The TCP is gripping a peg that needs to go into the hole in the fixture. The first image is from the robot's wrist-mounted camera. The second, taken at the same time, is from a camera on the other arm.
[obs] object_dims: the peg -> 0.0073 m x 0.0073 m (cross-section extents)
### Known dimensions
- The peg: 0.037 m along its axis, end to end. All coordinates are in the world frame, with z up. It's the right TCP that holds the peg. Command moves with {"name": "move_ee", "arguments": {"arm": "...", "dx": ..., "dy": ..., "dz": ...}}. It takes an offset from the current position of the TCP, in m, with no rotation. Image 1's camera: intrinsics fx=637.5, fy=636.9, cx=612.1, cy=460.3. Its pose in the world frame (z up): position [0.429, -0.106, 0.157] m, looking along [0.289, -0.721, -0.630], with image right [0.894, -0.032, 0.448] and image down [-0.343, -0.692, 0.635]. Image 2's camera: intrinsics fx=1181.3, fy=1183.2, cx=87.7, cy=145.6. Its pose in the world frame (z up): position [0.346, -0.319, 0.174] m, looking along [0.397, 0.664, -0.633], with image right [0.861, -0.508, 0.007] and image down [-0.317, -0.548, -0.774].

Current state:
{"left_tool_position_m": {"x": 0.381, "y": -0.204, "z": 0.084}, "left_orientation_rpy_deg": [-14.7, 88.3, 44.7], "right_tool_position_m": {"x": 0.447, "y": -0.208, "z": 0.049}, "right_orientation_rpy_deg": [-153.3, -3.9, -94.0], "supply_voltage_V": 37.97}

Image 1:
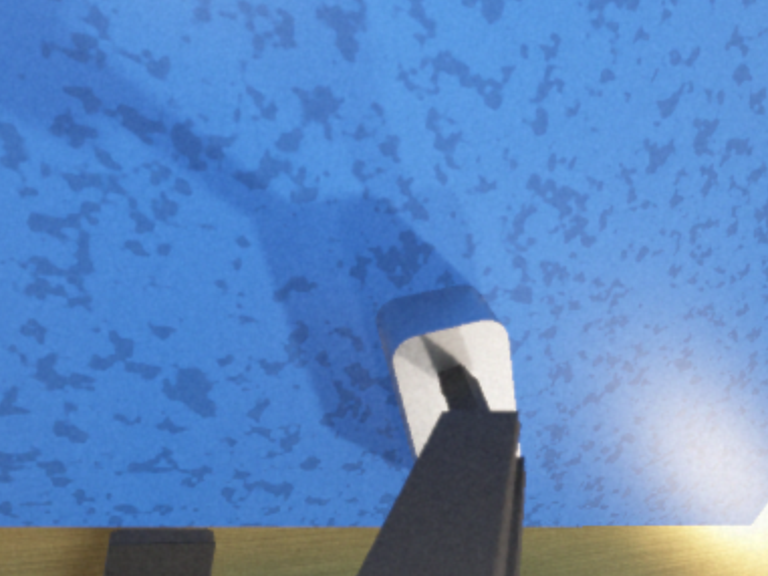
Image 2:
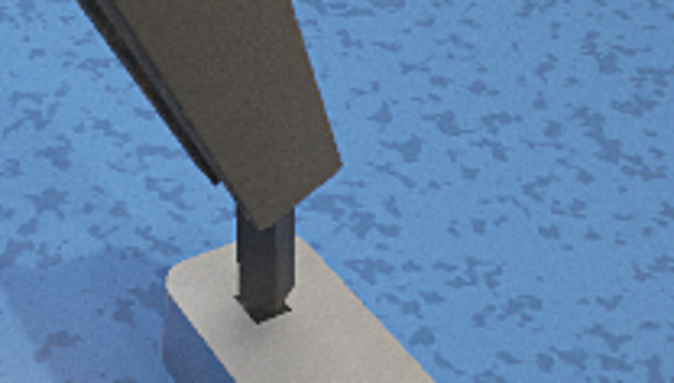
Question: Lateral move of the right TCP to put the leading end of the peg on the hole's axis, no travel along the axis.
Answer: {"name": "move_ee", "arguments": {"arm": "right", "dx": -0.001, "dy": -0.001, "dz": 0.000}}
